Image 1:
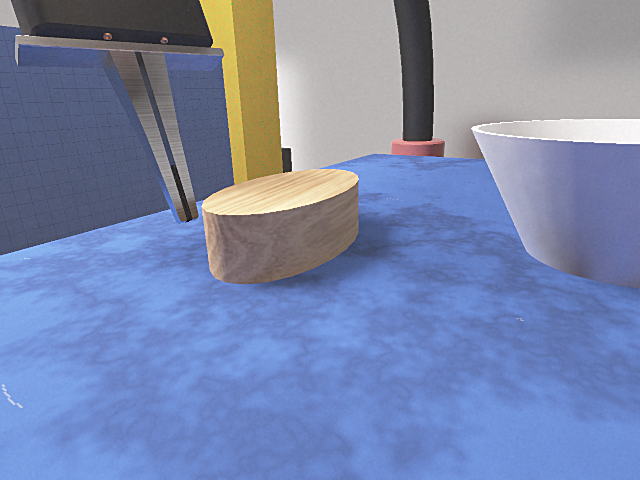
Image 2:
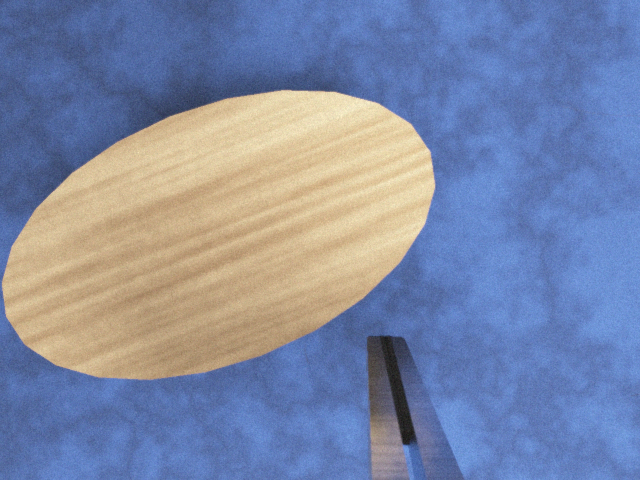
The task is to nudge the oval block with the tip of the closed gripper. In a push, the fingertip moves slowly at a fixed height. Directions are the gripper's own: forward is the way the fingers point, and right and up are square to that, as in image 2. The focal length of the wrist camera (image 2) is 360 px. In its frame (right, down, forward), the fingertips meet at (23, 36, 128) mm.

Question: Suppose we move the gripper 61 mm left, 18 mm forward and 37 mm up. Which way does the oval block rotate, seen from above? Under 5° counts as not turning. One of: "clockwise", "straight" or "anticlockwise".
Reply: straight

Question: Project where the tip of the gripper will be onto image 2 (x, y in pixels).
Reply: (214, 224)
